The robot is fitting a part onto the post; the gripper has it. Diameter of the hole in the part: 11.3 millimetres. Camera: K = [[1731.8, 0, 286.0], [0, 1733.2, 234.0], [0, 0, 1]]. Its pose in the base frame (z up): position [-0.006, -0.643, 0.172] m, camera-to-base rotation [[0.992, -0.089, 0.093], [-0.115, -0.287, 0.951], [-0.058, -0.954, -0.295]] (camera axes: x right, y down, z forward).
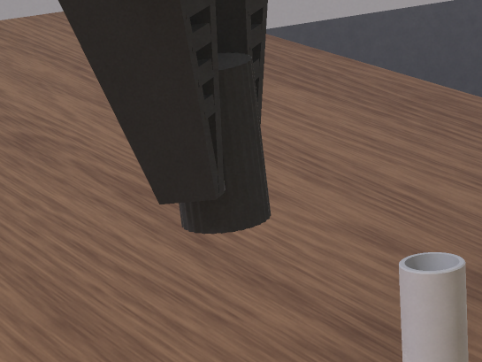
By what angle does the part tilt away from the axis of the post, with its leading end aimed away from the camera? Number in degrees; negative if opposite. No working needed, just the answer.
0

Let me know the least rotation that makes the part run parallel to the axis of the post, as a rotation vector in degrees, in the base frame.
[0, 3, 0]

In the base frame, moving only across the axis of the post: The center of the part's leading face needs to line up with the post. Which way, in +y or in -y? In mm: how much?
21.8 mm -y

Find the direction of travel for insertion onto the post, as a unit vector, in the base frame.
[0.00, 0.00, -1.00]

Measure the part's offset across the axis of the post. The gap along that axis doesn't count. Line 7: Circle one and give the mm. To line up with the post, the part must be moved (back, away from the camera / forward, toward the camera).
Forward, toward the camera, 17.9 mm

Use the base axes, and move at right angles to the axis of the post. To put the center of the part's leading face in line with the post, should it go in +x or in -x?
+x

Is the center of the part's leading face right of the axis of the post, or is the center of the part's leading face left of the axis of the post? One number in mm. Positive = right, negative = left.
-33.1

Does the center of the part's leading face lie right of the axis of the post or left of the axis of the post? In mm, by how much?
33.1 mm left
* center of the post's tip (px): (431, 262)
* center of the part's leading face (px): (226, 219)
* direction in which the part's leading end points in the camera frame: [0.11, 0.95, 0.29]
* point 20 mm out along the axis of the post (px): (427, 139)
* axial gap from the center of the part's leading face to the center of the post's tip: 3.4 mm
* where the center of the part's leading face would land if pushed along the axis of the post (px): (227, 239)
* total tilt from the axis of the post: 3 deg
